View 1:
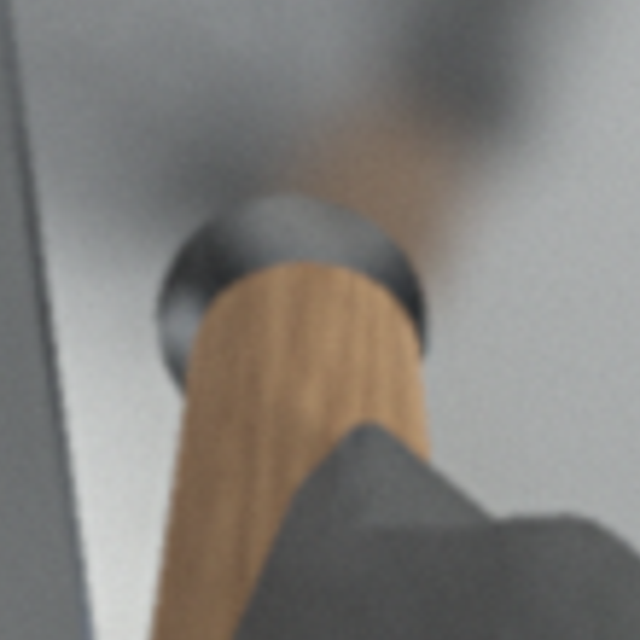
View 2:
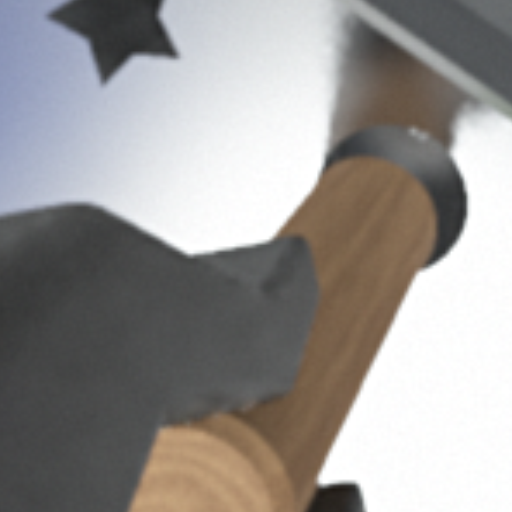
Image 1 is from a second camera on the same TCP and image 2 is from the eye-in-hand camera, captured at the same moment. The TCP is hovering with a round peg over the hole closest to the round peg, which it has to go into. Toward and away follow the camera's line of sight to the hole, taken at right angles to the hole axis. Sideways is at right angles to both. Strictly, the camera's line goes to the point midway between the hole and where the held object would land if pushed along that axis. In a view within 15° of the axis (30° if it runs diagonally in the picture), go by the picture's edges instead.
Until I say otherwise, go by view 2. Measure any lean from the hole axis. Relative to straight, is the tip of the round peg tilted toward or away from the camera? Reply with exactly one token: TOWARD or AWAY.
TOWARD

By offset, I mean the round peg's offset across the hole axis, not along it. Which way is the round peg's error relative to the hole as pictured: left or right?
Left

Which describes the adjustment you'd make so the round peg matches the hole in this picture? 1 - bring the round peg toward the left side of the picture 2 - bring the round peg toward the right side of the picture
2

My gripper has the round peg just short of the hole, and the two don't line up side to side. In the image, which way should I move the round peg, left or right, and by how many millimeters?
Right, 1.6 mm

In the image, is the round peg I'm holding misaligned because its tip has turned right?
Yes

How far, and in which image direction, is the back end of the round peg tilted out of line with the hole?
4° to the left

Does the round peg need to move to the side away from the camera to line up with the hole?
No

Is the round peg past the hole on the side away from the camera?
Yes

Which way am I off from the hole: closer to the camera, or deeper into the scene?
Deeper into the scene.
